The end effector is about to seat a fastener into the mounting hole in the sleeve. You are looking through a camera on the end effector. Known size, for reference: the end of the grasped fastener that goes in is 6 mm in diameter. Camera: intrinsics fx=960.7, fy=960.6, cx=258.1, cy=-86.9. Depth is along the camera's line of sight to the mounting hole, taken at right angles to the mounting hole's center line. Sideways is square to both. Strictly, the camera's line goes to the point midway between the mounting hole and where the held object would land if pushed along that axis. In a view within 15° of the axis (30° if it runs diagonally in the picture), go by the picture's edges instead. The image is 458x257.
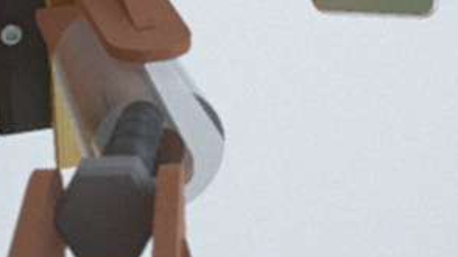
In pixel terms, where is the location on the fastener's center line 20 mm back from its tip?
(125, 166)
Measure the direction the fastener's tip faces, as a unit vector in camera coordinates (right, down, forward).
[-0.03, -0.03, 1.00]
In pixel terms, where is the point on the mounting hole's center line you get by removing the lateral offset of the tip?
(168, 172)
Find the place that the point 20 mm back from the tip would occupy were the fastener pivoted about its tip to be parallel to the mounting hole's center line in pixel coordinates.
(182, 197)
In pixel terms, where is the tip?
(142, 121)
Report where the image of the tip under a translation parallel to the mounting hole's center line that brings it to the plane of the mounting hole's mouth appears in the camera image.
(132, 103)
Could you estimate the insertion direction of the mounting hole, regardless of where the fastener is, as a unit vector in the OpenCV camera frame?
[-0.34, -0.23, 0.91]
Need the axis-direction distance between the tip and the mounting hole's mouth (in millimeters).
5.7 mm
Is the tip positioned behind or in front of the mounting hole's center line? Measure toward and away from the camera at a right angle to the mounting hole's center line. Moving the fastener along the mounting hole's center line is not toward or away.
In front
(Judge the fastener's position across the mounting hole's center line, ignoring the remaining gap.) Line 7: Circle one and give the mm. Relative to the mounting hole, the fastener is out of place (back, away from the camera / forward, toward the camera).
Forward, toward the camera, 8.7 mm
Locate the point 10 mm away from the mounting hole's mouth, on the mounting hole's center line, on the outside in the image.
(177, 187)
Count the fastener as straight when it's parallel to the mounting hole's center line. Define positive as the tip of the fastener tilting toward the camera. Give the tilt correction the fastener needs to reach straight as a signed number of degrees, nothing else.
19
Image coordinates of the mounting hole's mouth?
(158, 152)
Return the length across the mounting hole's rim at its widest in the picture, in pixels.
55 px
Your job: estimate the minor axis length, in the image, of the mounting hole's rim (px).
47 px
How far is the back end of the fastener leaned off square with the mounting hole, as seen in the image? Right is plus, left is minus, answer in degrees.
-11°
